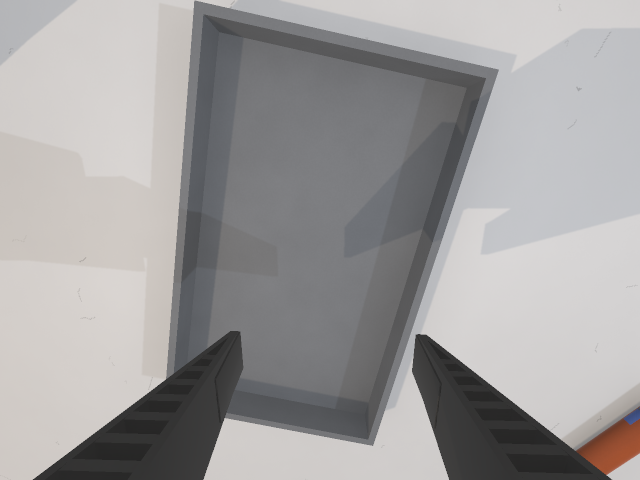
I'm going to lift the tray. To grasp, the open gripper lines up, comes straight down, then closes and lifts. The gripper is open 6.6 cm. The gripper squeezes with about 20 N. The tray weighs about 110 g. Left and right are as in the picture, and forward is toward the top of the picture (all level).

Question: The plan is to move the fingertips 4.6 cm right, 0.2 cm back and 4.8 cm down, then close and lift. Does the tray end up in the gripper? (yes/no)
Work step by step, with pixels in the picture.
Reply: Open fingertips: (352, 298) and (475, 300)
Their height above the table: 1.2 cm
Way in: clear.
The fingers overlap it by 0.9 cm from their tips.
Width at the pads: 0.6 cm
Once gripped, the pads press on it head-on.
Weight: about 110 g
Center of mass: (304, 257), 6.2 cm horizontally from the middle of where it's gripped
The pads can hold that.
Answer: yes

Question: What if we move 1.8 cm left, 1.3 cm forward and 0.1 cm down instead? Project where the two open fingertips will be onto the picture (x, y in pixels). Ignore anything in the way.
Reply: (194, 317) and (368, 320)
